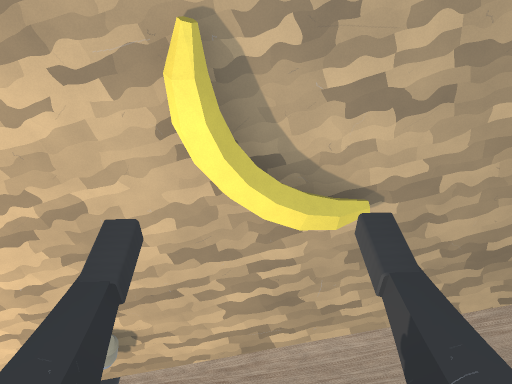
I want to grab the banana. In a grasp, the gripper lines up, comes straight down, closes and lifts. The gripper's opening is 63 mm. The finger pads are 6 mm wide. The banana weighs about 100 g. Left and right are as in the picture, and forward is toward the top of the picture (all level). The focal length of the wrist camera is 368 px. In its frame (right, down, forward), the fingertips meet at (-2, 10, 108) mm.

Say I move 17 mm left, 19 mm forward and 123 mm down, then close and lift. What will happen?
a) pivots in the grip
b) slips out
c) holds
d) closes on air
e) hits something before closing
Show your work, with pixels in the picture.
Open fingertips: (153, 43) and (272, 41)
Their height above the table: 19 mm
Way in: clear.
Between the pads: nothing. They close 4 mm short of it.
Answer: d
